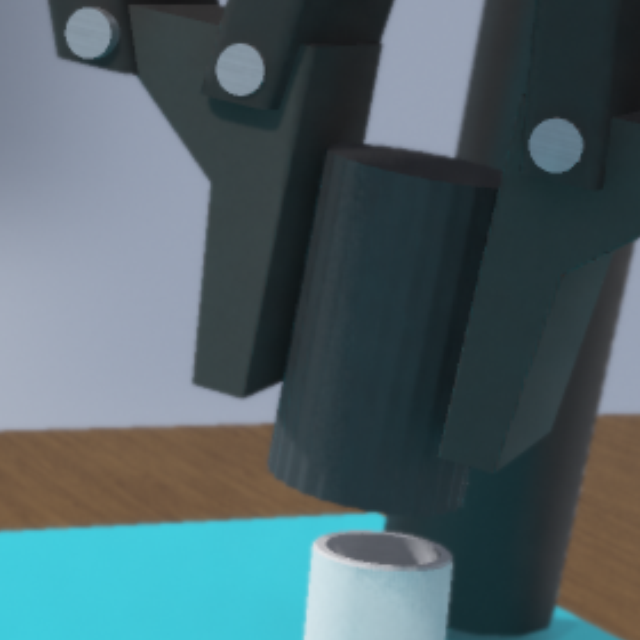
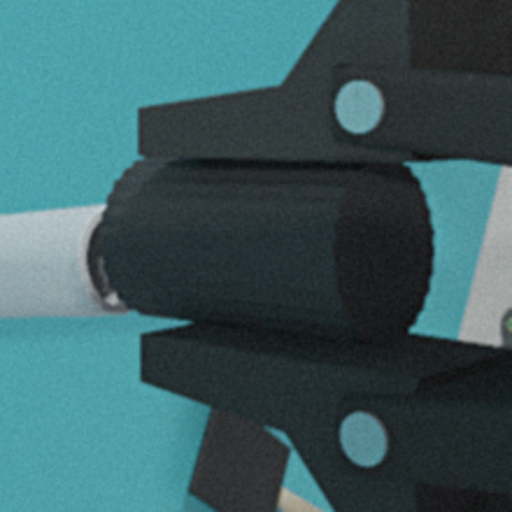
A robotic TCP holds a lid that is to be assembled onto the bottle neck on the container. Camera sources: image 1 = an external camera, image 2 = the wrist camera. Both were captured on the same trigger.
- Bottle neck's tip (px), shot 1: (383, 548)
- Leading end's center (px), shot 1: (365, 482)
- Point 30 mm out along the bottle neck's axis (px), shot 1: (412, 235)
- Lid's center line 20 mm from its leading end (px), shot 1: (404, 278)
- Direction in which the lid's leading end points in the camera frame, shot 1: [-0.17, 0.96, 0.21]
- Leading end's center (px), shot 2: (155, 235)
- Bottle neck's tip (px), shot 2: (118, 259)
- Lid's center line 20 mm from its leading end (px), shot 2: (296, 244)
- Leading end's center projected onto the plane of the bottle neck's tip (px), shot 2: (118, 238)
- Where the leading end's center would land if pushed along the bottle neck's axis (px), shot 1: (359, 543)

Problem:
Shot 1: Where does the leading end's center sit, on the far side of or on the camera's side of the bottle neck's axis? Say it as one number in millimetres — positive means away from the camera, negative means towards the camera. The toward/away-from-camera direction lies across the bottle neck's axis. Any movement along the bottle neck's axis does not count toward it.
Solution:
+1.1

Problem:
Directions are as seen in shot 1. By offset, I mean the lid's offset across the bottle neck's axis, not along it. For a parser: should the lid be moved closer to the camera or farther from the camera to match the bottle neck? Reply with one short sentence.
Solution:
It should be moved closer to the camera.

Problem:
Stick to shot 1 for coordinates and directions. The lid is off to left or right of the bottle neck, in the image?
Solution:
Left

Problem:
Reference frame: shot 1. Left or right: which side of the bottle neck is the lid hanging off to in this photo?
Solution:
left

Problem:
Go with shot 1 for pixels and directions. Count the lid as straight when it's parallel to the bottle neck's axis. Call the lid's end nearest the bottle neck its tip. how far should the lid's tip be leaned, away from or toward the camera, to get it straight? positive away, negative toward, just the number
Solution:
-3°

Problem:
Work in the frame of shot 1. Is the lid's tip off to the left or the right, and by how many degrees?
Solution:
The left, 5°

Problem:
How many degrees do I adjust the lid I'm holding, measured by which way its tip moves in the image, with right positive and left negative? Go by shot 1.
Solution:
5°

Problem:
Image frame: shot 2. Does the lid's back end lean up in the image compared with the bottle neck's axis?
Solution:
No

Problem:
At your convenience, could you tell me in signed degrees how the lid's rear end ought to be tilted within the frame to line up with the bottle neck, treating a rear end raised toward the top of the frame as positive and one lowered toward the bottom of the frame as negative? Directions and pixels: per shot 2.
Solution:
+6°

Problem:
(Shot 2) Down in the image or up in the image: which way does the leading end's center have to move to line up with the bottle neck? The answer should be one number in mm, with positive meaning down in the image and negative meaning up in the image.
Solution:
+2.5
